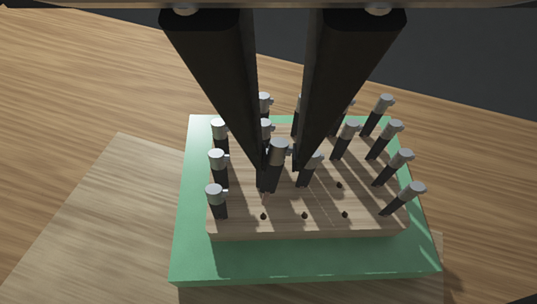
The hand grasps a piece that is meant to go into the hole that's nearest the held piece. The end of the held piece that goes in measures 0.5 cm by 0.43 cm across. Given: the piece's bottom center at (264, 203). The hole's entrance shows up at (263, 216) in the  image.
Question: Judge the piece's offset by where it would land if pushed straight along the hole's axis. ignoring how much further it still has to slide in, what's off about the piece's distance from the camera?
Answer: it's too far

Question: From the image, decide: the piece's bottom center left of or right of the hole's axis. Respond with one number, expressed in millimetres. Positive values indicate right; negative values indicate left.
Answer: -0.4

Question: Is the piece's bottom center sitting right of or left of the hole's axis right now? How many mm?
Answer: Left, 0.4 mm

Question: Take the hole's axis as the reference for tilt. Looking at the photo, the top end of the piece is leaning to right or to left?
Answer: right

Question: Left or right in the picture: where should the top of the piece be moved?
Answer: Left

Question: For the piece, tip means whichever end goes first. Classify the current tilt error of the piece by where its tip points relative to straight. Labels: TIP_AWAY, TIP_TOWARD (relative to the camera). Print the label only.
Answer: TIP_TOWARD

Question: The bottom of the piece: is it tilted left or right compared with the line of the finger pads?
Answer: Left

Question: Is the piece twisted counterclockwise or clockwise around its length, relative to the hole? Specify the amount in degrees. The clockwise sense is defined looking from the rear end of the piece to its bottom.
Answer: Hard to tell from this view: probably between 34° clockwise and 0°. A closer look or another angle would help.

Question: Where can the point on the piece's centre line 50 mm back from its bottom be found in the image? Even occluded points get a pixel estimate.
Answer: (275, 158)

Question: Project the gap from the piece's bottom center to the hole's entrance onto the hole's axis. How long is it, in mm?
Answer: 16.7 mm

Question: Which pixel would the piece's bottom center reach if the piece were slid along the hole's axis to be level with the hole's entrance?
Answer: (263, 211)
